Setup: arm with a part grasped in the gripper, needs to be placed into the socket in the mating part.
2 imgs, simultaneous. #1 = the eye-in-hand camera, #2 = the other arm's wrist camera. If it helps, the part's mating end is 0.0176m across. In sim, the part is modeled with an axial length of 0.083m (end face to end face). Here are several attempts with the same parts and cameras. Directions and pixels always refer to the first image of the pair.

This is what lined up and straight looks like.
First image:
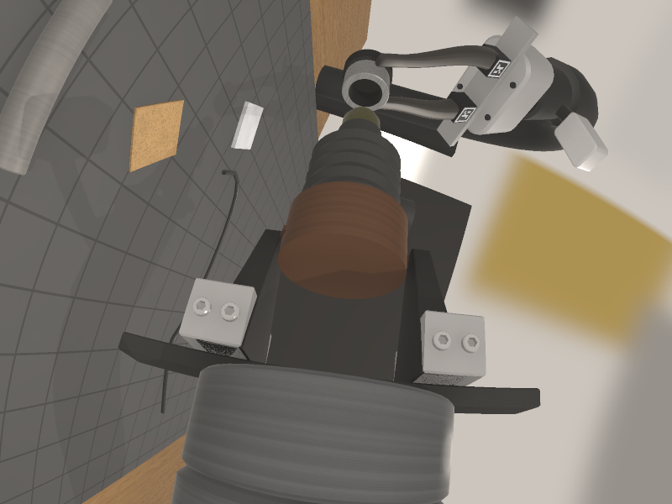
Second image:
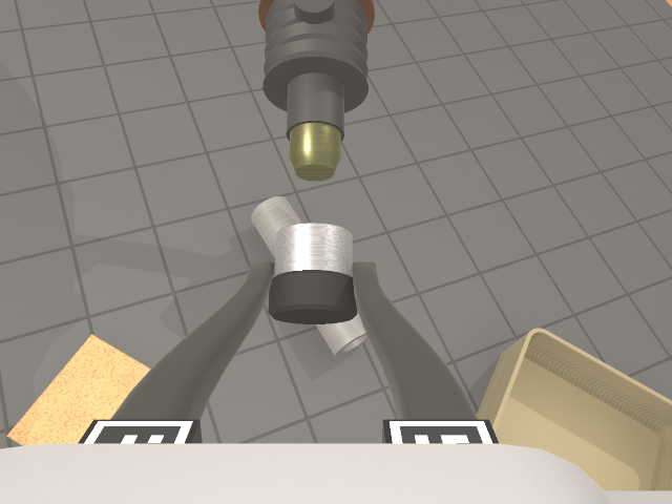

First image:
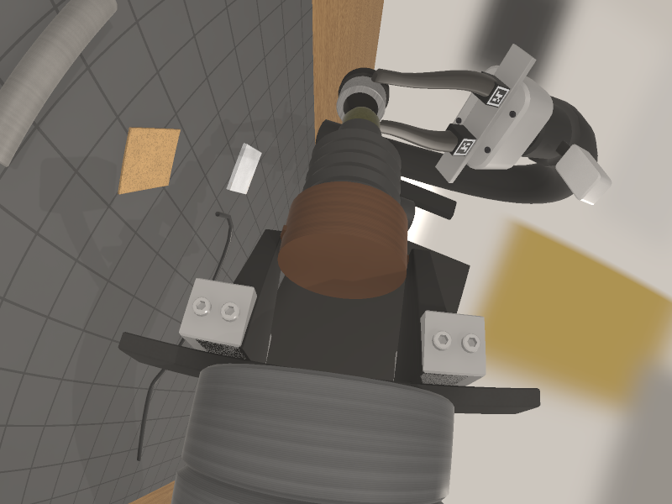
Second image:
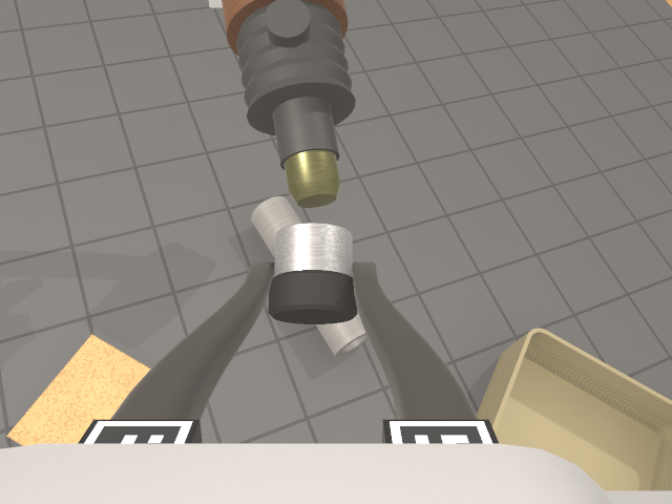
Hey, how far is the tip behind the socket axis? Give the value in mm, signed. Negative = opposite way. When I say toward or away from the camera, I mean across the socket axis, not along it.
-0.6
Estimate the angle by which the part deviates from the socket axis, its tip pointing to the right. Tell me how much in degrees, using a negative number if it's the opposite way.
-2.7
